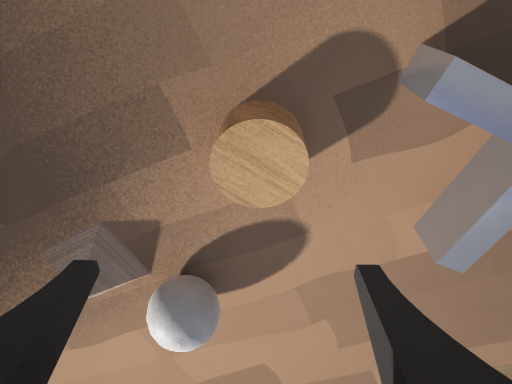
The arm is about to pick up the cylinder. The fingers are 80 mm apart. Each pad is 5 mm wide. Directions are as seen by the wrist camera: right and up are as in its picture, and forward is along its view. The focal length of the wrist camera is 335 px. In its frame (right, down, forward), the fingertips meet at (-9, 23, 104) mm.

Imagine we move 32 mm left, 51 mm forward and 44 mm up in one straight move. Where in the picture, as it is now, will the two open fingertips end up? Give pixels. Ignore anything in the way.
(80, 145) and (252, 147)

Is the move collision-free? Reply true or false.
true
